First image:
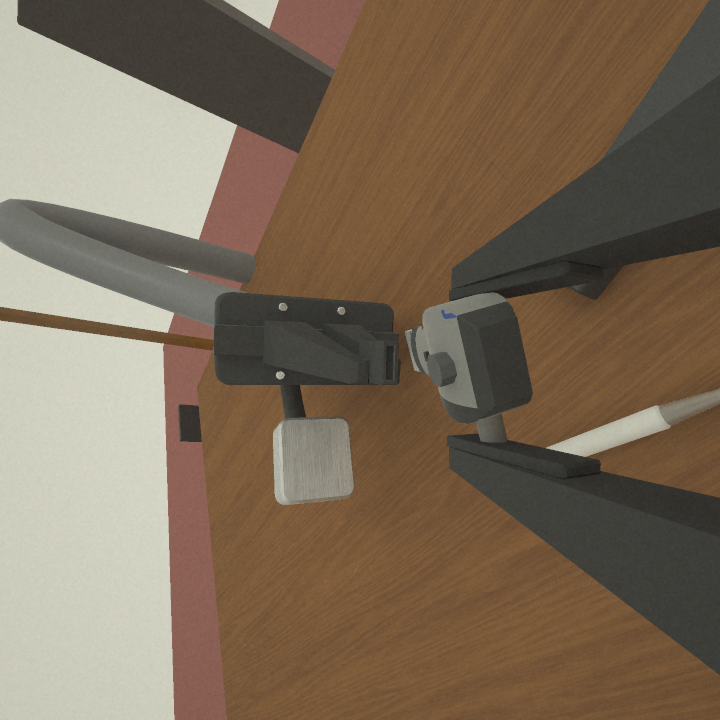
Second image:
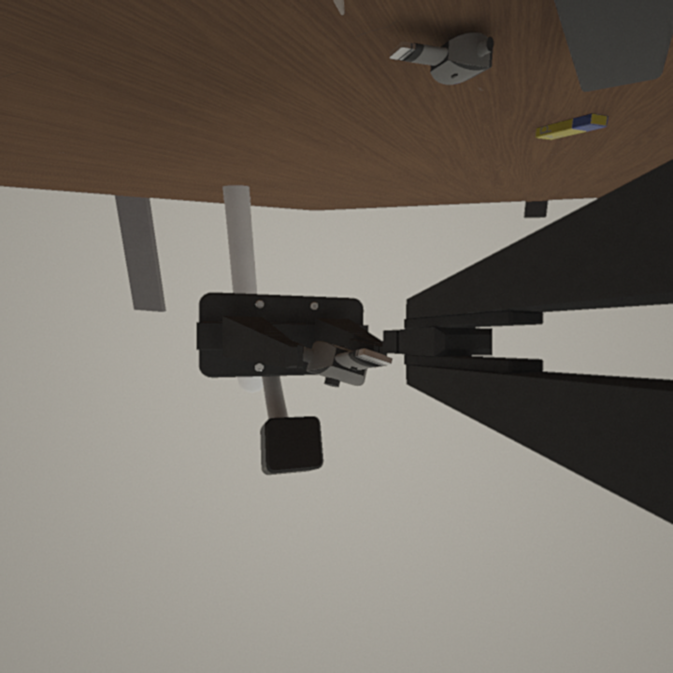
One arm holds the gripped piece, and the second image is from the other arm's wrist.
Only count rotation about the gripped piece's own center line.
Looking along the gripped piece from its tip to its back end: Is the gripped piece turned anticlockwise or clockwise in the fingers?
Clockwise
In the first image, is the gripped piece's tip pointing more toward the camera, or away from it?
Away
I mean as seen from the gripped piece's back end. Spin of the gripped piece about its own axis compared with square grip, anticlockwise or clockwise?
Anticlockwise
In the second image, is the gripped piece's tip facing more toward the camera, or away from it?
Toward
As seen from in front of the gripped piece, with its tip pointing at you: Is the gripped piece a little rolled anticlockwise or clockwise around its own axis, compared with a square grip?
Clockwise
